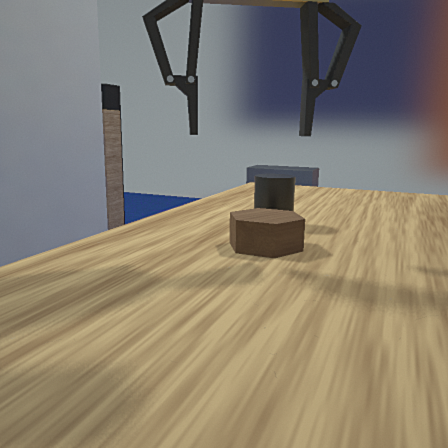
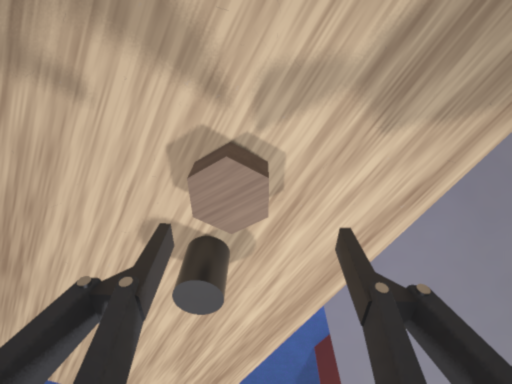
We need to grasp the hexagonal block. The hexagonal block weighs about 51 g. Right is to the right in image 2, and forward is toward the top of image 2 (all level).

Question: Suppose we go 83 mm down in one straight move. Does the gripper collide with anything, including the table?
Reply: Yes.
